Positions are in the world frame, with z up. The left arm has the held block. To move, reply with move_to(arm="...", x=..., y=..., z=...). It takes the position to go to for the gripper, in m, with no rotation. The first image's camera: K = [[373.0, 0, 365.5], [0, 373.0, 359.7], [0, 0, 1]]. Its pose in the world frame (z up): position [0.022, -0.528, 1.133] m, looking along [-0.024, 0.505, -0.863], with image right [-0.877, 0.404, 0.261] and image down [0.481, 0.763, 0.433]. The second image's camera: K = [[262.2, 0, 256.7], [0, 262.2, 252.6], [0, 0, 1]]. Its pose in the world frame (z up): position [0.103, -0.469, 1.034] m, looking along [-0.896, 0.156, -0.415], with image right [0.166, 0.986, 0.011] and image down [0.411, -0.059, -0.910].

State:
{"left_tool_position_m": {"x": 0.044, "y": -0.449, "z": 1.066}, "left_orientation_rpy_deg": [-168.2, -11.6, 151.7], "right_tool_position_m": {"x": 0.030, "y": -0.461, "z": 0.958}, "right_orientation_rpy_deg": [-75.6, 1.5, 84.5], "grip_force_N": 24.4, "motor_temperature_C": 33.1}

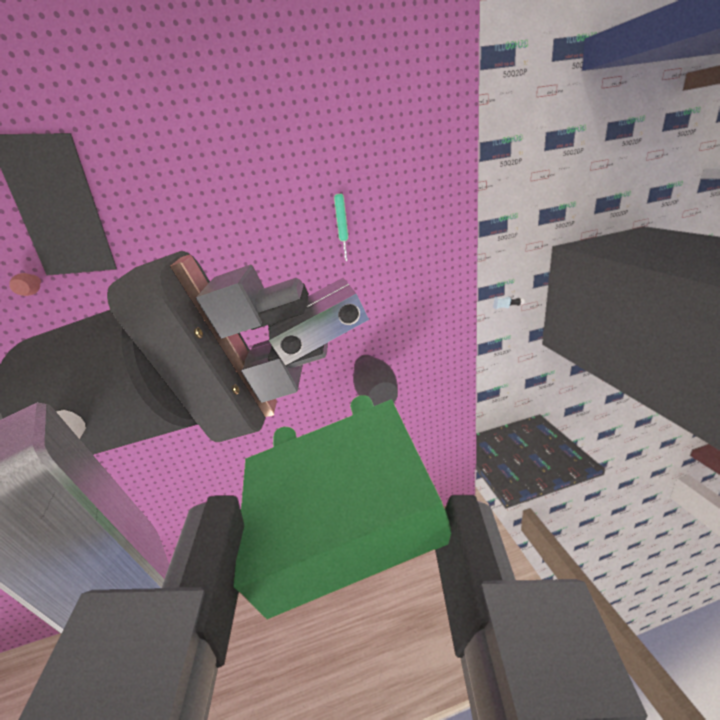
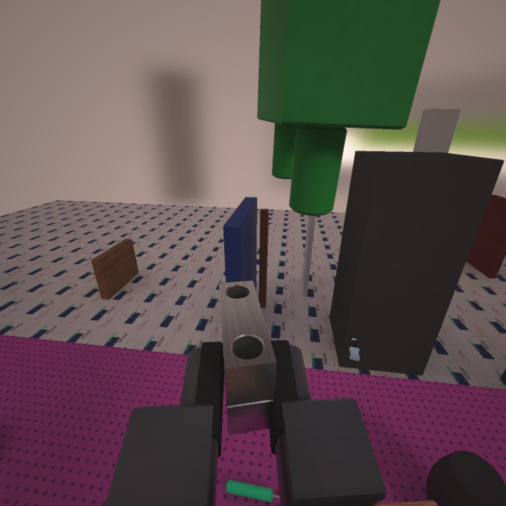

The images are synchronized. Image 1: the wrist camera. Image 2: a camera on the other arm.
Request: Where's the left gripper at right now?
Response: {"x": 0.044, "y": -0.449, "z": 1.066}
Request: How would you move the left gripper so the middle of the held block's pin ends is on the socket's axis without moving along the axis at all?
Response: move_to(arm="left", x=0.031, y=-0.461, z=1.066)
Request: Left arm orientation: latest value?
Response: [-168.2, -11.6, 151.7]
